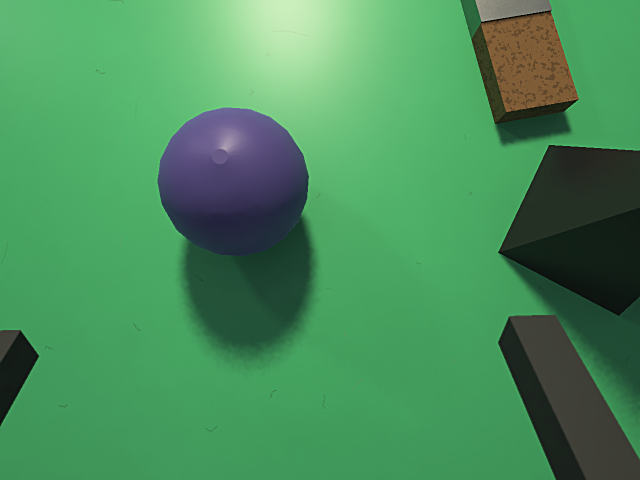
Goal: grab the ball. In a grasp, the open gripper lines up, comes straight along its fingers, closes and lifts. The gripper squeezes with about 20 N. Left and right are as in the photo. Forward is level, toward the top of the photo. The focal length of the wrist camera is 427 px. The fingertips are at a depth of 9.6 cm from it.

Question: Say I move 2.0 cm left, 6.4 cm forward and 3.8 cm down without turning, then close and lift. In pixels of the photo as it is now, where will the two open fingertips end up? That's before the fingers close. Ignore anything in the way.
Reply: (68, 138) and (381, 132)

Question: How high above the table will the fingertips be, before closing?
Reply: 5.2 cm

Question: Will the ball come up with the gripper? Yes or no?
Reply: No

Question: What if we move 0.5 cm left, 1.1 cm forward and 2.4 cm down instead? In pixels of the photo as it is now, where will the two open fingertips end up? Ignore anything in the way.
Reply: (75, 295) and (446, 285)

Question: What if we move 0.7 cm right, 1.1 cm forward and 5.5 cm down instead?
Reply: (157, 299) and (451, 291)

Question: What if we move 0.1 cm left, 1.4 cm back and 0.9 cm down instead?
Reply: (44, 400) and (483, 386)

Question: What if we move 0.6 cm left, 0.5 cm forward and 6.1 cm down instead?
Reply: (127, 316) and (413, 308)

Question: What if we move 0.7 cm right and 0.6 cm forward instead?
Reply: (67, 312) and (530, 300)
